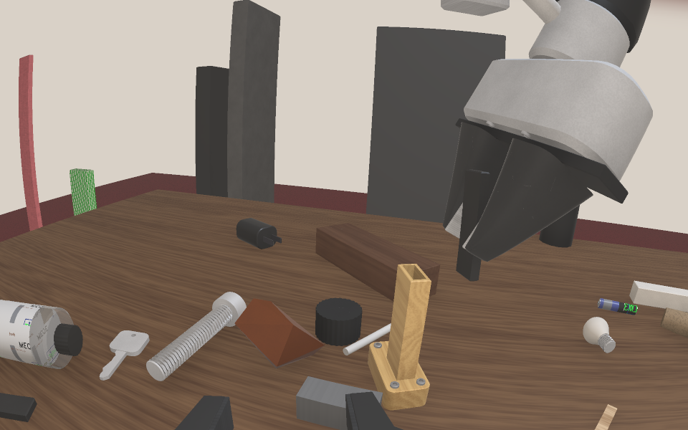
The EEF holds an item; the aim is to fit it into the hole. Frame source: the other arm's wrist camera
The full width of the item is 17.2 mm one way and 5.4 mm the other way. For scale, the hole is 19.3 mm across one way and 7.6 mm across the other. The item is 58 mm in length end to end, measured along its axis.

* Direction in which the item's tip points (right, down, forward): [-0.04, 0.98, 0.18]
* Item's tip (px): (466, 276)
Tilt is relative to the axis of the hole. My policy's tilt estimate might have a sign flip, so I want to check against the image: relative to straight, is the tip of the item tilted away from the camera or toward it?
The tip is tilted toward the camera.
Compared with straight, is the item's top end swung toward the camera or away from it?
The top end is swung away from the camera.
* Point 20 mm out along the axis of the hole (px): (418, 237)
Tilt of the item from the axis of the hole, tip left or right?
Right
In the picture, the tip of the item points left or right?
right
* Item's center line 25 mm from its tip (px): (472, 232)
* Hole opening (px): (414, 272)
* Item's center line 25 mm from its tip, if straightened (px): (473, 233)
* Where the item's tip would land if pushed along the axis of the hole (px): (466, 277)
